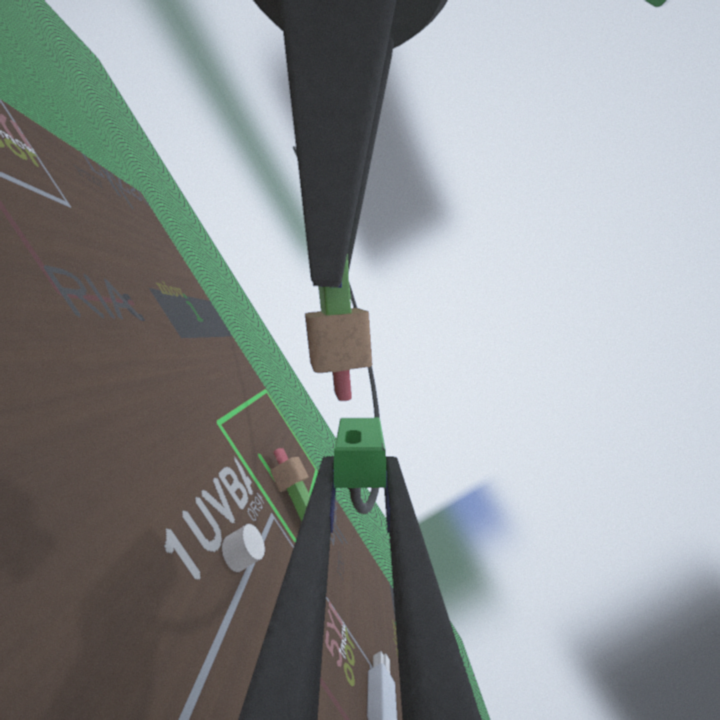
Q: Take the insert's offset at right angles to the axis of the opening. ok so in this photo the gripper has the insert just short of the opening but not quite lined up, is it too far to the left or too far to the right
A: too far to the left
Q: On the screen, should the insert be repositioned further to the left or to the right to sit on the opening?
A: It should be repositioned further to the right.
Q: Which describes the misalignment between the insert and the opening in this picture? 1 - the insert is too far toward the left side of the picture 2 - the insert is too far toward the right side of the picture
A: 1
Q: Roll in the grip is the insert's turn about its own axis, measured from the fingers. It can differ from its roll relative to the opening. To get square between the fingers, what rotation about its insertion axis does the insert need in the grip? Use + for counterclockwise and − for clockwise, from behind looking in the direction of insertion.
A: -12°
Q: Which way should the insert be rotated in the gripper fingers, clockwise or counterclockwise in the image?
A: Clockwise
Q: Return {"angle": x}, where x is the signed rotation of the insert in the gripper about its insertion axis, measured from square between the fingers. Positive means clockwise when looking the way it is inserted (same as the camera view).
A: {"angle": -12}
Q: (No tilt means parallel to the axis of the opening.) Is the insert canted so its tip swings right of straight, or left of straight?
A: Right
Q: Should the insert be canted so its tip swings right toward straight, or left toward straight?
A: Left
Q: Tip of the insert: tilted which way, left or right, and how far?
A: 4° to the right
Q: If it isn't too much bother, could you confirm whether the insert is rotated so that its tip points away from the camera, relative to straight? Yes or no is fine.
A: Yes
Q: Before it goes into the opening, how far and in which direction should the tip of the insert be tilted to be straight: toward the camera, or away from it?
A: 5° toward the camera
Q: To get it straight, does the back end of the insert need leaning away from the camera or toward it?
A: Away from the camera
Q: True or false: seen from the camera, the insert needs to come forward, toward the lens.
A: False
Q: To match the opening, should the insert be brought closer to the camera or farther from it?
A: Farther
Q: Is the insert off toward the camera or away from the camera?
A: toward the camera
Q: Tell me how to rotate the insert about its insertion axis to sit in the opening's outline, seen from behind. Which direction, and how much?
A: Clockwise, 13 degrees
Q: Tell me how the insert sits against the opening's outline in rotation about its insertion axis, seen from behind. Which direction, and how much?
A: Counterclockwise, 13 degrees
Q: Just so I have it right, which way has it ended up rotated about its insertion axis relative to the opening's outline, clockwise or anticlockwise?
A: Anticlockwise
